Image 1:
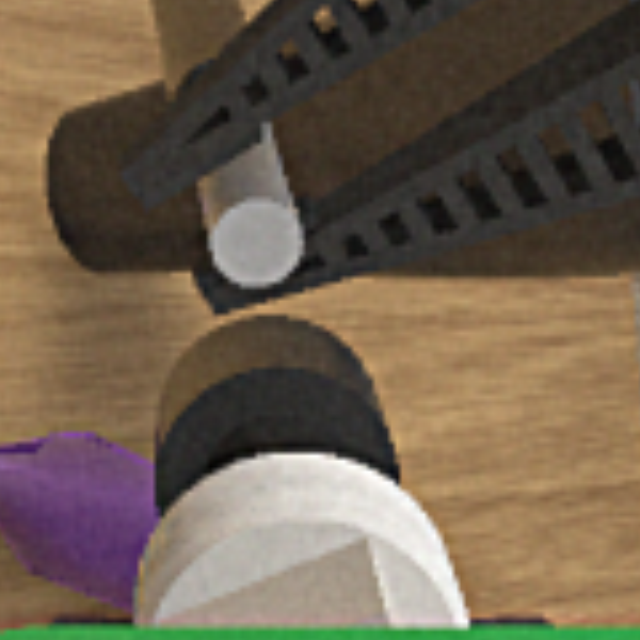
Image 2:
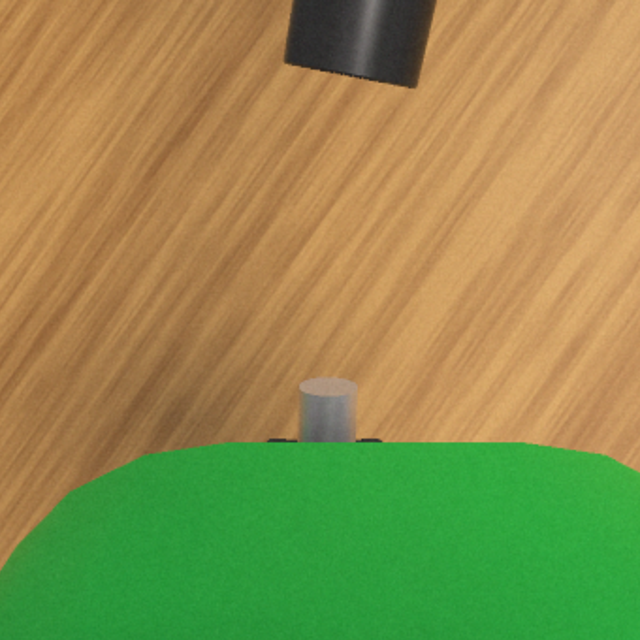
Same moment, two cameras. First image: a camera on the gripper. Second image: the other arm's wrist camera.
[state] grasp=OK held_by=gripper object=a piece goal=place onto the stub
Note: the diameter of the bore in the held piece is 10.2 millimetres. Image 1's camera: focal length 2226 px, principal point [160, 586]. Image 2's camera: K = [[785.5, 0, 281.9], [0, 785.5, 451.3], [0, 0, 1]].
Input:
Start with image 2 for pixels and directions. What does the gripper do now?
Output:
Tilt the piece's tail end 10° left, pivoting on its leading end. Move the piece 2.2 mm left and 2.5 mm to the near side. Then push it straight on.
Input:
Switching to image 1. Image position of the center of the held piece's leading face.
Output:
[268, 423]
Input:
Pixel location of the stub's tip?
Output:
[257, 243]
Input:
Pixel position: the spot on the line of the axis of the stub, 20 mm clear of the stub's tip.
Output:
[276, 318]
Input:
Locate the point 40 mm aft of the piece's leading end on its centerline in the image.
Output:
[289, 578]
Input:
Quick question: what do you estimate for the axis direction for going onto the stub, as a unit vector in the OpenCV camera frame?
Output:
[-0.05, -0.49, 0.87]
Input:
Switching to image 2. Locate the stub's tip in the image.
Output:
[328, 386]
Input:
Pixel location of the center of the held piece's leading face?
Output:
[349, 76]
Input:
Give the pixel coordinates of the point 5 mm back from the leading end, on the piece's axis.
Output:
[357, 36]
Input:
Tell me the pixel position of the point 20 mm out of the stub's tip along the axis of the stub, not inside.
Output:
[330, 260]
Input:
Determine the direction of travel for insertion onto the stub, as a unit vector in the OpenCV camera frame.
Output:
[0.01, 0.92, 0.40]
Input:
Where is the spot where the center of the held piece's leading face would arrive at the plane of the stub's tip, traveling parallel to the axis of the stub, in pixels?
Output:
[342, 381]
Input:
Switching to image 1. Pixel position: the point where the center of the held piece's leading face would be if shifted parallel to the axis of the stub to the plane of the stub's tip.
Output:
[226, 236]
